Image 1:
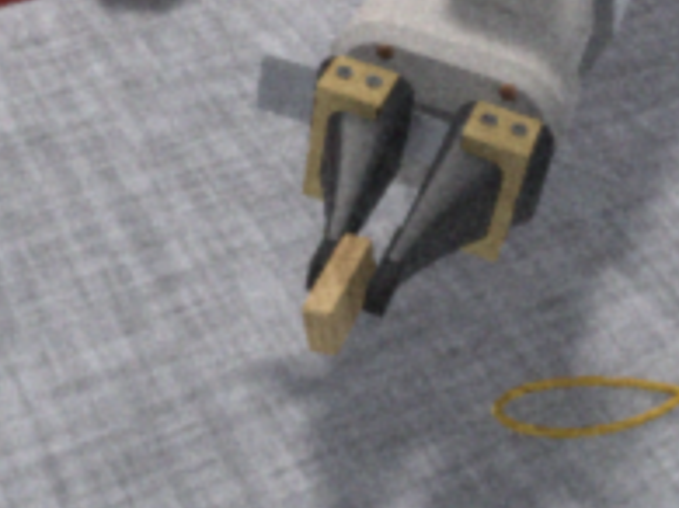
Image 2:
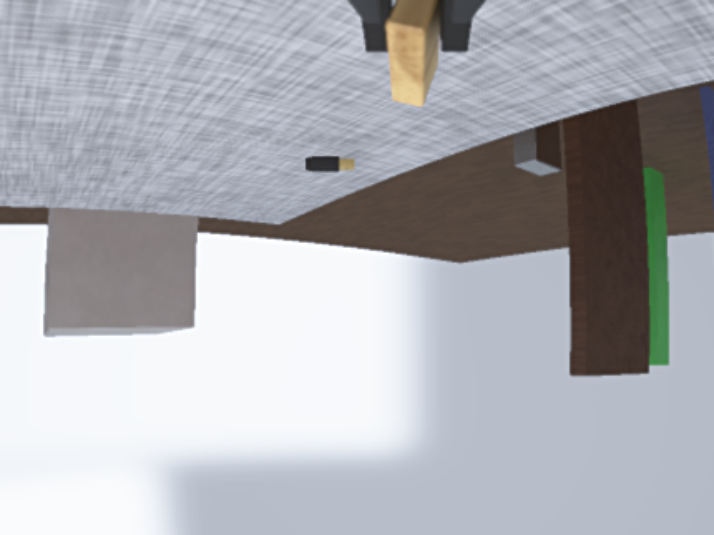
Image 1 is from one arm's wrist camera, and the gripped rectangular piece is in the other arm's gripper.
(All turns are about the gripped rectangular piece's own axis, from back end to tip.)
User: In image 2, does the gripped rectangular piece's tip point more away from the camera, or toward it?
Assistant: Away

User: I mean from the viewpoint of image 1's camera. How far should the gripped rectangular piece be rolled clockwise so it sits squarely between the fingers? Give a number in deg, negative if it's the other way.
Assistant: +16

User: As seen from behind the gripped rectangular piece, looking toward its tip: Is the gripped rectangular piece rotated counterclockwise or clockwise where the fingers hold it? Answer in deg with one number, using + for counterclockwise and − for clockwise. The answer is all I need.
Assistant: -16

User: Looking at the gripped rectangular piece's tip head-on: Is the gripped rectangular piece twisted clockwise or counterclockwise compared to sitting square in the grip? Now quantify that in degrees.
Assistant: Counterclockwise, 16°

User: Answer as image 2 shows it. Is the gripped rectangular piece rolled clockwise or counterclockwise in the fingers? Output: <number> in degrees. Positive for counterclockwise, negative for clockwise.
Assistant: -16
